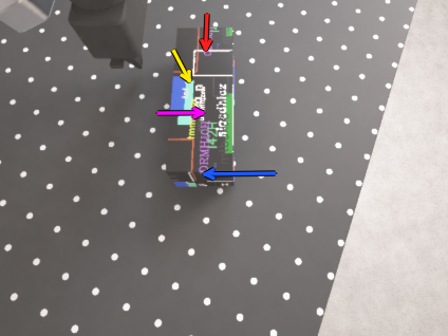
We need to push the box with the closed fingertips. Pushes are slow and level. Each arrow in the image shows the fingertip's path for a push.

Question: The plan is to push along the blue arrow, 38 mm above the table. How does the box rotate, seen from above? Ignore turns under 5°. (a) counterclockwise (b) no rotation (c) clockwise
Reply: c
